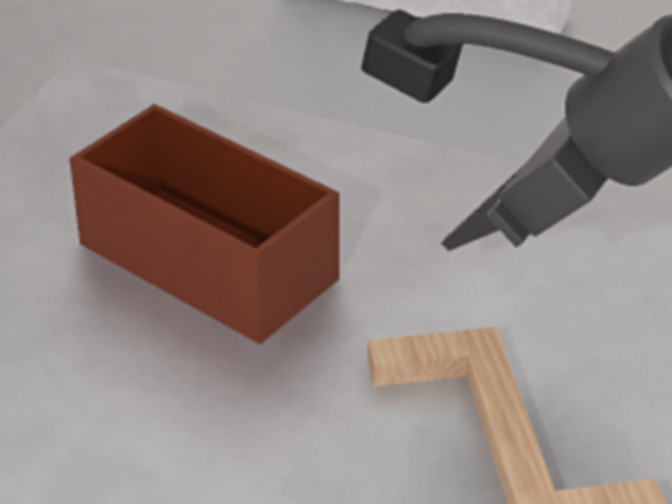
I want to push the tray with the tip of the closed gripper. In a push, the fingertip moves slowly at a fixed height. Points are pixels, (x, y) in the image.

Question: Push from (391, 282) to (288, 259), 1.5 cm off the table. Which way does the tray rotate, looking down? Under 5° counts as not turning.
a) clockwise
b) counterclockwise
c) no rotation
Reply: c

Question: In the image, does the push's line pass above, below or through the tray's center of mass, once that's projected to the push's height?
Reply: Through it
